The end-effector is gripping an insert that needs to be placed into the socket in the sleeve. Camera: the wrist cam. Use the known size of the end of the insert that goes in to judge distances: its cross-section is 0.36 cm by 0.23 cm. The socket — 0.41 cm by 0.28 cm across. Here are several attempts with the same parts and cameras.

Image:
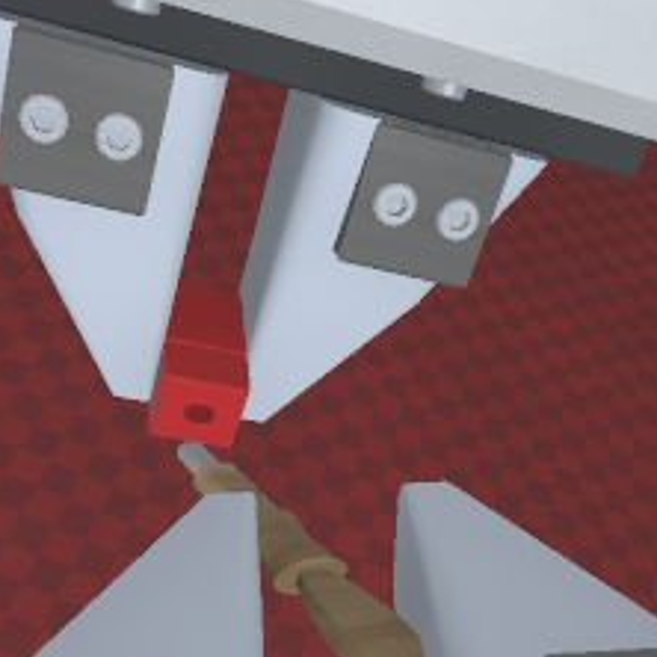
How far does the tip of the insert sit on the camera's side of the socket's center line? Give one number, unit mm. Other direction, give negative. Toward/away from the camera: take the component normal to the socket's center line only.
-2.0
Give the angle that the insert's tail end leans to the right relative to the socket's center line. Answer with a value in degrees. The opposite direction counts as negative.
+25
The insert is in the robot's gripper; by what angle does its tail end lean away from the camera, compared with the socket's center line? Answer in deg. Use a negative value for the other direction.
-10
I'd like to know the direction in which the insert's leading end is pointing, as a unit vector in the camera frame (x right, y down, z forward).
[-0.51, -0.42, 0.75]
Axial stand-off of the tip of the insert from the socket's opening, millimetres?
4.7 mm

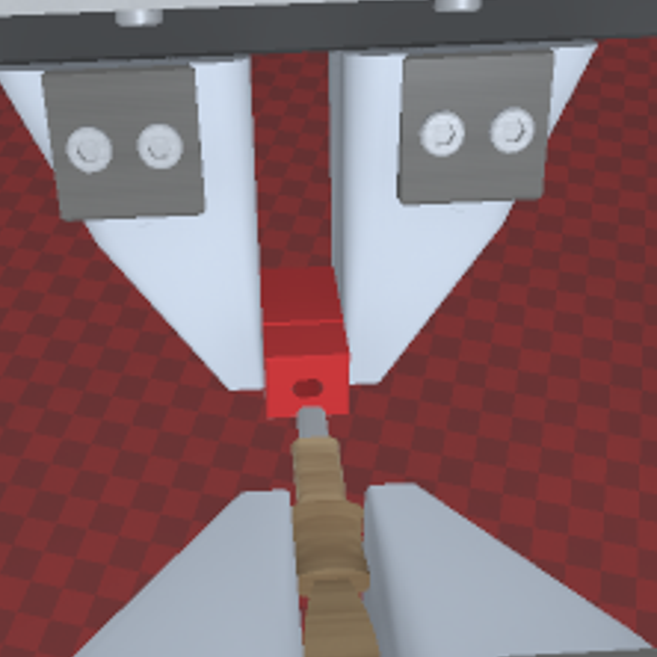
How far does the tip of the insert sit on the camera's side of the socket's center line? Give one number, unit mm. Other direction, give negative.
0.0
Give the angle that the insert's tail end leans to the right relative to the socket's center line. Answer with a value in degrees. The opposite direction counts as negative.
0
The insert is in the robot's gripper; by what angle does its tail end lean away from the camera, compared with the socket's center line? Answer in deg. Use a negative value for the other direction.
0
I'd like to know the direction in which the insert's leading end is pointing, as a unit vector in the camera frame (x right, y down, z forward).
[-0.05, -0.61, 0.79]
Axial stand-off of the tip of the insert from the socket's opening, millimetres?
5.3 mm

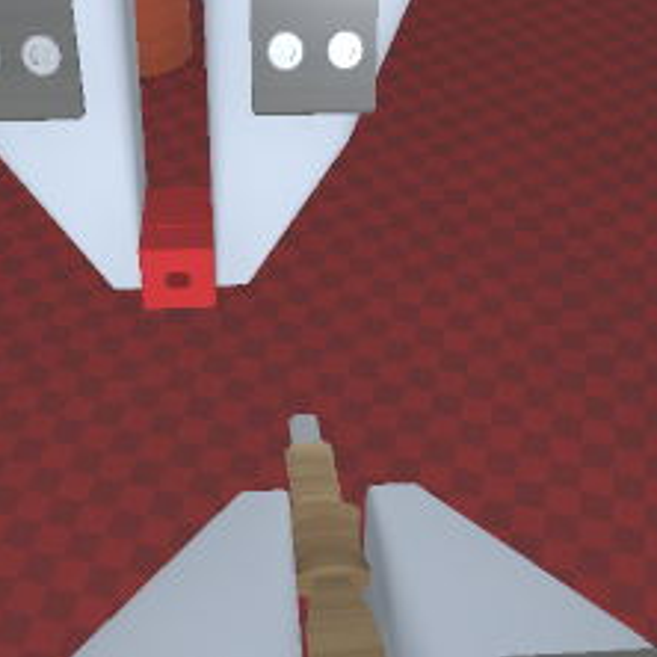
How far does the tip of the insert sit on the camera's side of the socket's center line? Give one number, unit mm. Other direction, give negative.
-4.6
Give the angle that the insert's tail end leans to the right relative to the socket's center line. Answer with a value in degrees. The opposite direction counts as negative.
+1
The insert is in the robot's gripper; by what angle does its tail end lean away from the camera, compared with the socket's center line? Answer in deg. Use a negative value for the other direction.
-2
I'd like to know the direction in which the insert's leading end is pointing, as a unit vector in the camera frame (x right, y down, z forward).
[-0.08, -0.57, 0.82]
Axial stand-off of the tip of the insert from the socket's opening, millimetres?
30.0 mm

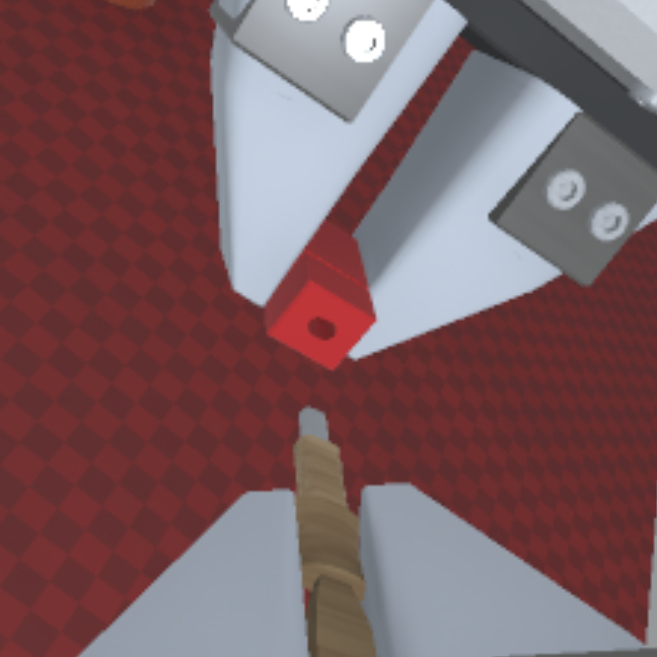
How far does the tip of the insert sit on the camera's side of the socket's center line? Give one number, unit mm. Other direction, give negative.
-5.7
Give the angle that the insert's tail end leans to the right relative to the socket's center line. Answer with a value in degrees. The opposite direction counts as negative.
0
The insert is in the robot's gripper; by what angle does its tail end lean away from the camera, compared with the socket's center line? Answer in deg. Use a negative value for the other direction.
-1
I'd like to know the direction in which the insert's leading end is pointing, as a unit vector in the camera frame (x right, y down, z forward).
[-0.04, -0.60, 0.80]
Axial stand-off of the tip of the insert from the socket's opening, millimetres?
10.7 mm

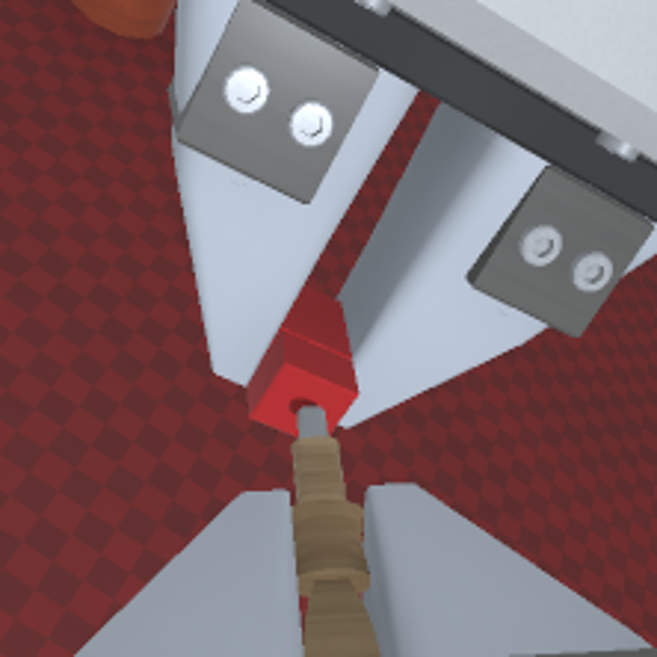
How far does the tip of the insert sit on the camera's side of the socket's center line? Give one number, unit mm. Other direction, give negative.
+1.0
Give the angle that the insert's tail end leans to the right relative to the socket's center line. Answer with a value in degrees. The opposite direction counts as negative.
0
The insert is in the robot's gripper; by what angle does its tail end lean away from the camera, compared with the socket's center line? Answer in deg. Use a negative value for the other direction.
0
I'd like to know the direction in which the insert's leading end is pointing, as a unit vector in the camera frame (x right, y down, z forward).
[-0.05, -0.61, 0.79]
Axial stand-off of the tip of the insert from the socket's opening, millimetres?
2.7 mm

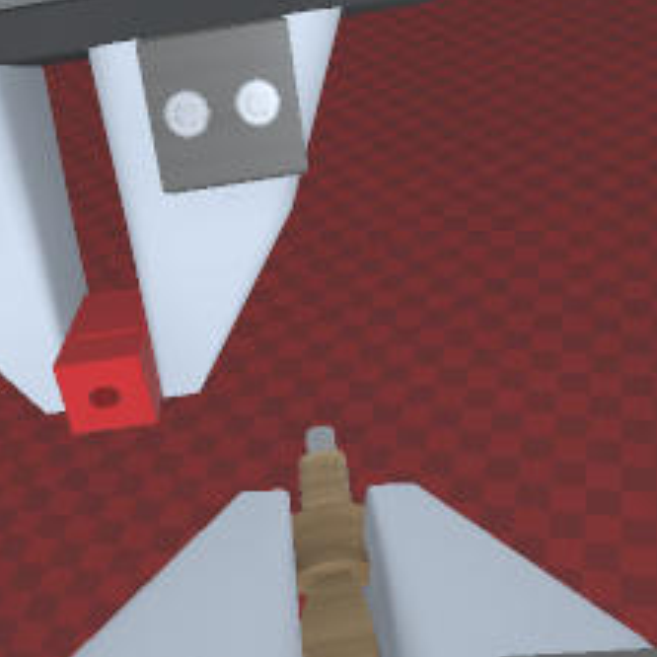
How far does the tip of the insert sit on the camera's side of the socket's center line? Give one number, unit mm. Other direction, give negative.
-2.0
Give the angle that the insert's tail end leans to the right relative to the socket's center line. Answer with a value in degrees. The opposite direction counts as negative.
0
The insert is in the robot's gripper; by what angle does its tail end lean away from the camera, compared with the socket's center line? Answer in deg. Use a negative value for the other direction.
0
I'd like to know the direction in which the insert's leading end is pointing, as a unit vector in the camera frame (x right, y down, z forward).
[-0.01, -0.50, 0.87]
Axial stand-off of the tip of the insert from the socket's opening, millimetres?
0.2 mm
